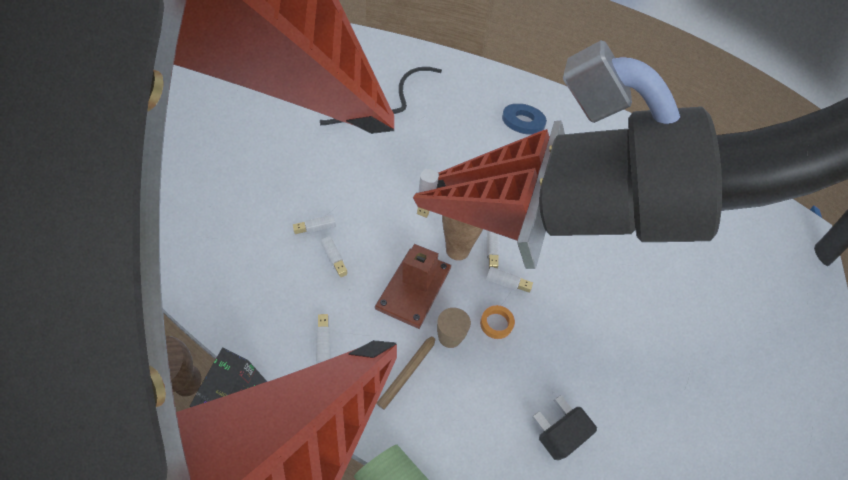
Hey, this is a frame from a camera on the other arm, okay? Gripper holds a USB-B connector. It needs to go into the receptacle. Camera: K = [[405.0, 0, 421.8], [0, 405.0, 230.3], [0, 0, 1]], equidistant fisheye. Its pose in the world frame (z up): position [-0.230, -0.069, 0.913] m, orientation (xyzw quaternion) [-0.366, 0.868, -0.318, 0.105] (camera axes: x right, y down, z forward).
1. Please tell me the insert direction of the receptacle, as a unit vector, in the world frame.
[0.00, 0.00, -1.00]

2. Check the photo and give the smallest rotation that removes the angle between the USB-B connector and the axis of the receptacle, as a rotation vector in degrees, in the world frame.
[2, 5, 0]

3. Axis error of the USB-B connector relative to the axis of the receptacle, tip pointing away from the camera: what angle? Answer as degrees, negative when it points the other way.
+4

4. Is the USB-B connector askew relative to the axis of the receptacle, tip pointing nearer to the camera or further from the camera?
further

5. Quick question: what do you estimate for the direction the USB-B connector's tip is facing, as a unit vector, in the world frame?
[0.09, -0.03, -1.00]

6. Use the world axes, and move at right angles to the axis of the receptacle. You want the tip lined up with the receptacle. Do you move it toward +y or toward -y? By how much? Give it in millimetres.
7.8 mm +y

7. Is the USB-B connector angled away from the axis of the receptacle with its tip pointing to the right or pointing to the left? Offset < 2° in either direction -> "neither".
left

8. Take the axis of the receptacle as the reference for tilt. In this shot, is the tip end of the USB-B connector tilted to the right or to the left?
It's tilted to the left.

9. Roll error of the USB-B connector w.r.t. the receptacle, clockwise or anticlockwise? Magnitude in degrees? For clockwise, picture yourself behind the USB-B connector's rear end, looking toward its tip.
Unclear from this view: probably between 1° clockwise and 27° anticlockwise. A closer look or another angle would help.

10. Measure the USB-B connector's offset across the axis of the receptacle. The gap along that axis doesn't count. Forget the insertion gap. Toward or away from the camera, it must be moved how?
Toward the camera

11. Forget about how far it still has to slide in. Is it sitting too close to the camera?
No

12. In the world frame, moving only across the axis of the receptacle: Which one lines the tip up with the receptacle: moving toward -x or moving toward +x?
-x

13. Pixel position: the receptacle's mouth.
(420, 257)

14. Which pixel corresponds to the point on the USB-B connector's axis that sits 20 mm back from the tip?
(426, 195)

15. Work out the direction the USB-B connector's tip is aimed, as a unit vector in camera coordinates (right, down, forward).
[-0.09, 0.56, 0.82]

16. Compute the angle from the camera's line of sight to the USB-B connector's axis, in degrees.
37

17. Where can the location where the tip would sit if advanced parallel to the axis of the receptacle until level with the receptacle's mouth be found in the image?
(420, 246)
